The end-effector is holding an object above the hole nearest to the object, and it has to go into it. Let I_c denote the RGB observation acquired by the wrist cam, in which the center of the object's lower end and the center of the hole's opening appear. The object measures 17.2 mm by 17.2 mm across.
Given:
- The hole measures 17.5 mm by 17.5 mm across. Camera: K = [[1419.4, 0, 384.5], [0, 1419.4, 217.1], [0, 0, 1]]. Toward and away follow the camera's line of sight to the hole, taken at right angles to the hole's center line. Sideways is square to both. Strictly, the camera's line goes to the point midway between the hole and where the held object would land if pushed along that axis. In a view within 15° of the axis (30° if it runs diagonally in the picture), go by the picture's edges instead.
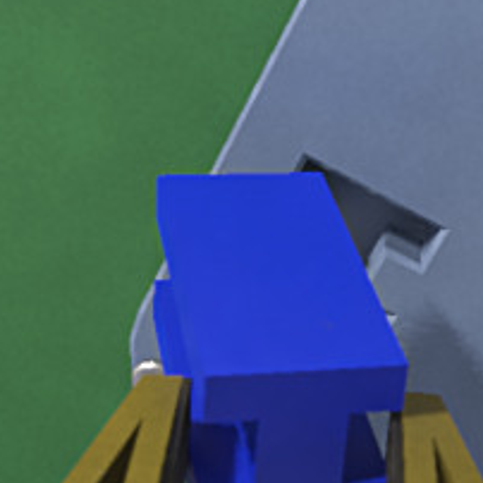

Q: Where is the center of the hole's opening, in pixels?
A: (338, 258)
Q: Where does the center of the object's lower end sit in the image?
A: (236, 245)
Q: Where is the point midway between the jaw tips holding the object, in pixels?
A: (289, 423)
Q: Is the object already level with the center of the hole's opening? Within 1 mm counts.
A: No
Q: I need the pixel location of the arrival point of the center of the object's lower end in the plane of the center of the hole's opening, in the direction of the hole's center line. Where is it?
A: (255, 204)
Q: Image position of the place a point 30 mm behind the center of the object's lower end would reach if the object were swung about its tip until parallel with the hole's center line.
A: (176, 371)
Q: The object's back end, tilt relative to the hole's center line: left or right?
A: Right
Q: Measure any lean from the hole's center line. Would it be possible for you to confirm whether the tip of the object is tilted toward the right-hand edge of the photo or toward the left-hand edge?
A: It is tilted toward the left-hand edge.
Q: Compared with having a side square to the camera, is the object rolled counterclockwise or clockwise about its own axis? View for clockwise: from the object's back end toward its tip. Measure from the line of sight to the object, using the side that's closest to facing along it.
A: Clockwise
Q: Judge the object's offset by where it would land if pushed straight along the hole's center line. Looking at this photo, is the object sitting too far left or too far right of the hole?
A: It's sitting too far left.
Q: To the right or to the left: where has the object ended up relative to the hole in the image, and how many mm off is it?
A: To the left, 11 mm
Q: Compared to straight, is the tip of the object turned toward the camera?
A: Yes
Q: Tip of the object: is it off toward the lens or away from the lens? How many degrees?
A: Toward the lens, 2°
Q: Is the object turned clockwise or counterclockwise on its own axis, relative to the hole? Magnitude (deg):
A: Counterclockwise, 23°
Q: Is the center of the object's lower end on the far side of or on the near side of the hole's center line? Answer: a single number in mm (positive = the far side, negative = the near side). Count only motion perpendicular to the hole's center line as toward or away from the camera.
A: -3
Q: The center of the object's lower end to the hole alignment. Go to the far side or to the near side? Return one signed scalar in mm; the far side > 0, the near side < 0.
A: 3
